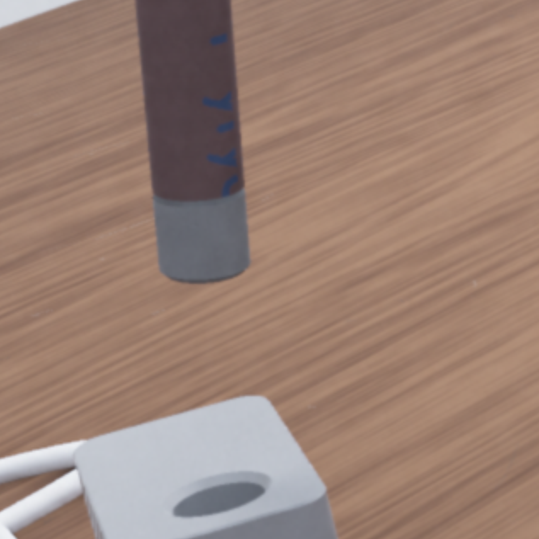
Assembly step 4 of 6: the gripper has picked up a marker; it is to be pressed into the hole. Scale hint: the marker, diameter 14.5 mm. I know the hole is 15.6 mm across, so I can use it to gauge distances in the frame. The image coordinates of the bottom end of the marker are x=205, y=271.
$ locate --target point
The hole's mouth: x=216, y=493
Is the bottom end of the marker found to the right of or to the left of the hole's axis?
right
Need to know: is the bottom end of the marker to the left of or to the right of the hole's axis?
right
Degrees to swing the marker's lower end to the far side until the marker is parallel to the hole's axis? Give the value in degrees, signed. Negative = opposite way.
-3
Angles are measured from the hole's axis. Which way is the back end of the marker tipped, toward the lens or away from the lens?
Toward the lens
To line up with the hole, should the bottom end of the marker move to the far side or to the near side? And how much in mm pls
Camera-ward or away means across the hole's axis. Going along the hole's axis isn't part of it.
near side, 1.4 mm
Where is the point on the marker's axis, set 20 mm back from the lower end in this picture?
x=195, y=149
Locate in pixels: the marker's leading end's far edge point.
x=202, y=259
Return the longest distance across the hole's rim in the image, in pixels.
96 px
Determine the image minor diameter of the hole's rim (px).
32 px
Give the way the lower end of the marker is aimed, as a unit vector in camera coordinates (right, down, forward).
[0.03, 0.92, 0.39]
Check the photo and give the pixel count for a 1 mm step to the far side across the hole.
2.1
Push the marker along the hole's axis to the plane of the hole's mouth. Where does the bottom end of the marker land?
x=258, y=480
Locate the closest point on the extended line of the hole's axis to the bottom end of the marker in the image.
x=162, y=284
